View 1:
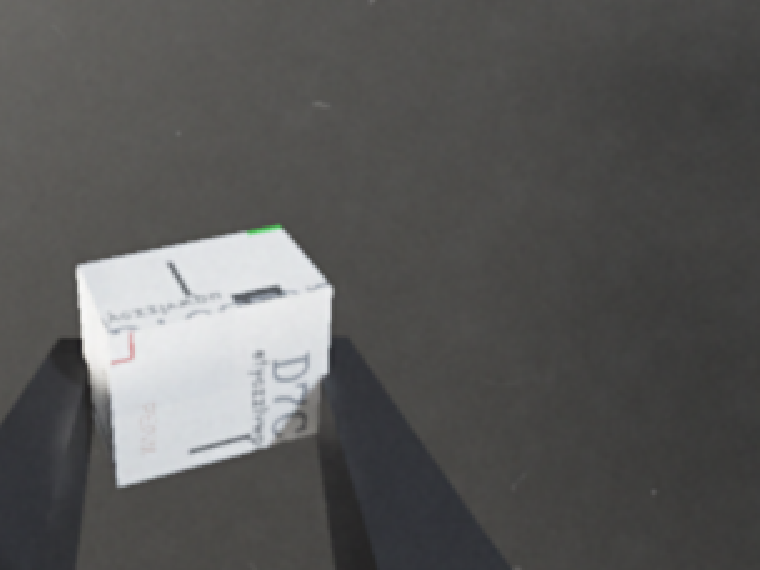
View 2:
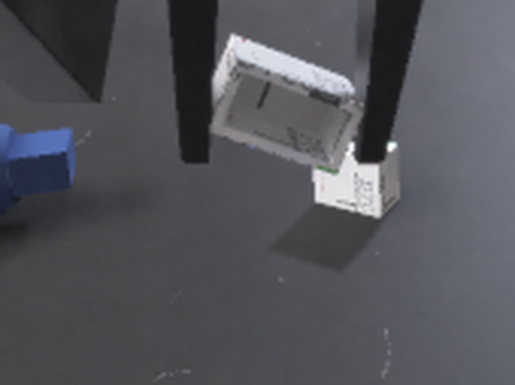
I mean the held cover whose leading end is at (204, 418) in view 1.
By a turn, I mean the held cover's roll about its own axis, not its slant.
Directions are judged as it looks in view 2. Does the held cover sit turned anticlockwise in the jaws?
no

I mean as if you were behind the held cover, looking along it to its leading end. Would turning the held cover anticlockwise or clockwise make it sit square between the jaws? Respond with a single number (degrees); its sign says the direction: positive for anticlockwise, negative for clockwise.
-19
